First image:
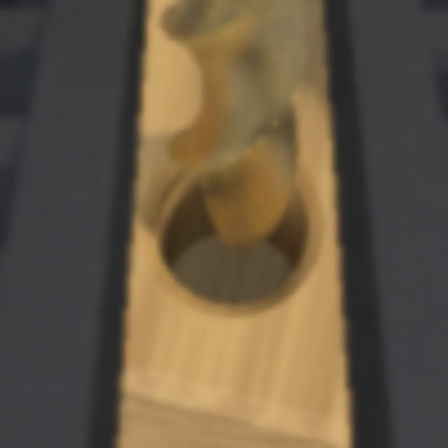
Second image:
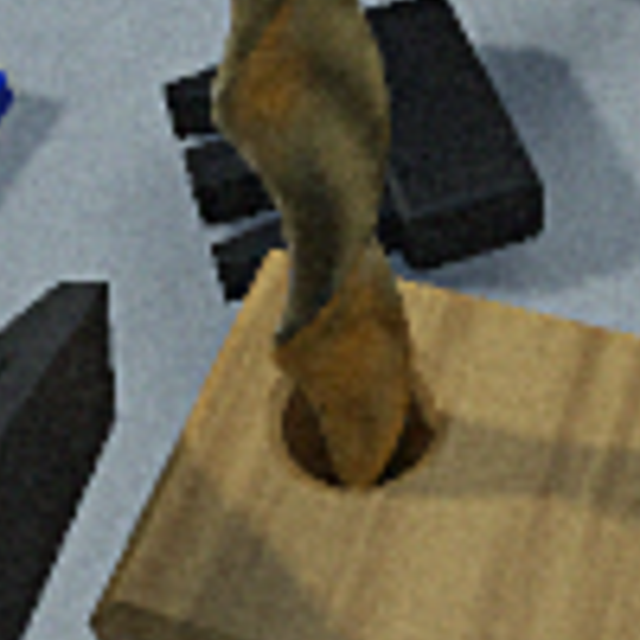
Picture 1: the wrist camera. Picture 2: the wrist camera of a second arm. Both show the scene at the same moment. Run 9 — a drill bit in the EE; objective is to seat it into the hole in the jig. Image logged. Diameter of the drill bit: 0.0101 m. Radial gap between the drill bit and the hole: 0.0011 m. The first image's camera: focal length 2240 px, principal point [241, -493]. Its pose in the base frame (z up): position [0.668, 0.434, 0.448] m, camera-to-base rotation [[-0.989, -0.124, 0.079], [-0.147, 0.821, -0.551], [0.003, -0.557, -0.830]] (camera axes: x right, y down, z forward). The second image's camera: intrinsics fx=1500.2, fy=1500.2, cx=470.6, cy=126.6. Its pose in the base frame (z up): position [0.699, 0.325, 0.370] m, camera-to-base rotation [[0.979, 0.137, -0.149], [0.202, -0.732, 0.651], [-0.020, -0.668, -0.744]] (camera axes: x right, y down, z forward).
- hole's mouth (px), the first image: [232, 222]
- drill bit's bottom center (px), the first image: [232, 193]
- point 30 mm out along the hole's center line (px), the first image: [232, 93]
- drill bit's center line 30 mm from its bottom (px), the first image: [234, 53]
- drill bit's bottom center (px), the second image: [354, 432]
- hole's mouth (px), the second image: [358, 411]
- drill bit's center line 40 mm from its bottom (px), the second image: [295, 74]
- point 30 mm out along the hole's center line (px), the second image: [321, 158]
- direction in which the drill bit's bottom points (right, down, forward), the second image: [0.02, 0.66, 0.75]
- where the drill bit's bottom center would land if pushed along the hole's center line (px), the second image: [354, 436]
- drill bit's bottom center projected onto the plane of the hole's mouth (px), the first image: [232, 194]
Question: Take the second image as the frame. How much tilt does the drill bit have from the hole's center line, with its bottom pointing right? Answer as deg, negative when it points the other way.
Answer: 0
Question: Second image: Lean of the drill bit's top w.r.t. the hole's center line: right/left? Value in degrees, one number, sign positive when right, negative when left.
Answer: 0
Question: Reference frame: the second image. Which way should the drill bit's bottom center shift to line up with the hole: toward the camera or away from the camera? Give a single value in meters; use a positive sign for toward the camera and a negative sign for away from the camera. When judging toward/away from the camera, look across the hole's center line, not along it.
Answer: -0.0021
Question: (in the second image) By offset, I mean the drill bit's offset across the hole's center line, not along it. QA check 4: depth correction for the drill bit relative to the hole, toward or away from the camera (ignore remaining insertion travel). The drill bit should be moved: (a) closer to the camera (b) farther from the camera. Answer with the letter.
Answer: b
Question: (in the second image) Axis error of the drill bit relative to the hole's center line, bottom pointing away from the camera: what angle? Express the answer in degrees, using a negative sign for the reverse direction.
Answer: 1
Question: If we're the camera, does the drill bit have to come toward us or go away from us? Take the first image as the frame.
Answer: toward us
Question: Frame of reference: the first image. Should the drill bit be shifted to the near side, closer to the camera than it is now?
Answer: Yes
